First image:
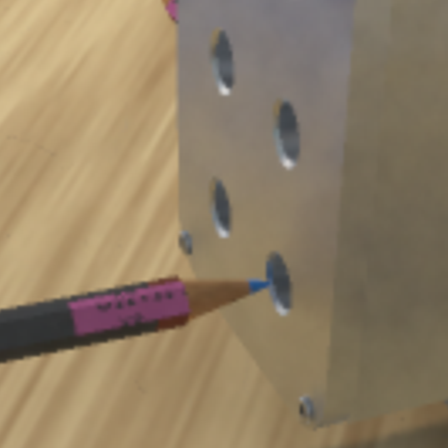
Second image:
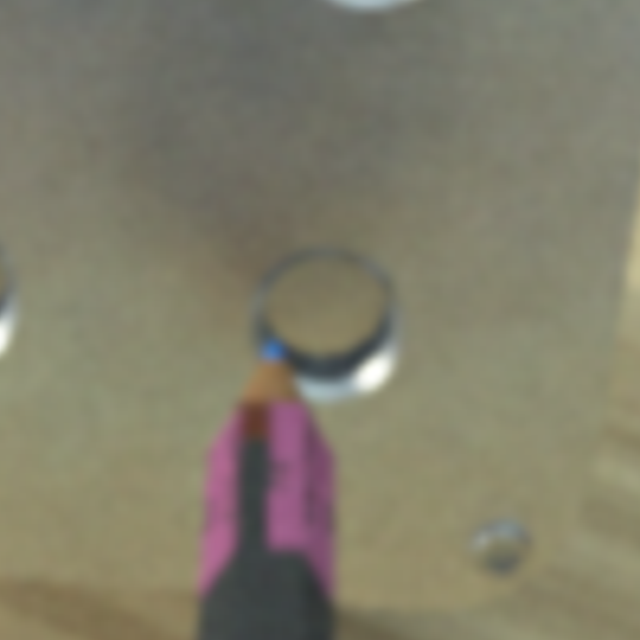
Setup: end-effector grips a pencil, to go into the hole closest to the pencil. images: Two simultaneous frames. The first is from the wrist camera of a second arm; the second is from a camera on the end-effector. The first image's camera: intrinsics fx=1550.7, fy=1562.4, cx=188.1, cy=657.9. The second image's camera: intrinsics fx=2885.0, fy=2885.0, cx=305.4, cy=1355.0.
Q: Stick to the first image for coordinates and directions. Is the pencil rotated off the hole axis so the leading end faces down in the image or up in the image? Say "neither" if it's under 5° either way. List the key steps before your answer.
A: Leading end at (269, 283)
30 mm back along its center line: (97, 317)
If it were straight, that would be at (99, 320)
The difference has a component of 2.9 px up in the image
At about 6.36 px/mm, that's 2.9 / 6.36 = 0.5 mm
Its rear end leans asin(0.5 / 30) = 1° that way, so its leading end points down in the image
Final answer: neither

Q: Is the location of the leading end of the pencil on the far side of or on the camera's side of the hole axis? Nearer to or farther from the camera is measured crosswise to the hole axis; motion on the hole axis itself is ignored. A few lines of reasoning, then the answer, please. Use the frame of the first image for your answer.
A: The first image: leading end at (269, 283), hole at (278, 283)
The second image: leading end at (275, 349), hole at (325, 325)
Let g be the gap along the axis, d the offset away from the first image's camera, and s the offset downward in the first image
s ≈ -0.3 mm
In the first image it looks 1.5 mm out along the axis: 0.93 g + 0.36 d = 1.5
In the second image it looks -3.6 mm across the axis (right is positive): -0.91 d + 0.42 s = -3.6
Solving: g = 0.1 mm, d = 3.8 mm
Final answer: Far side
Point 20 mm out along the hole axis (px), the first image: (165, 307)
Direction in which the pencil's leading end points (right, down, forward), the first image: [0.94, -0.24, 0.23]
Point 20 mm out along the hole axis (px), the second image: (333, 462)
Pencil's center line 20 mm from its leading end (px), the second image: (270, 486)
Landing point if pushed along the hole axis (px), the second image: (275, 348)
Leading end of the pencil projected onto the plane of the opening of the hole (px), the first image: (270, 283)

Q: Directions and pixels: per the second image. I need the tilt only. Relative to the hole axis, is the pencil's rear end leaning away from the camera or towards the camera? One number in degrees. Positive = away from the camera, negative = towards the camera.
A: 0

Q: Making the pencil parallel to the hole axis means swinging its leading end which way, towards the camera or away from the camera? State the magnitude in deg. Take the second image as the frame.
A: 0°

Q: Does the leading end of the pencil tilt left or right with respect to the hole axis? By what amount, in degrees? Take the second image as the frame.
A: 1° right
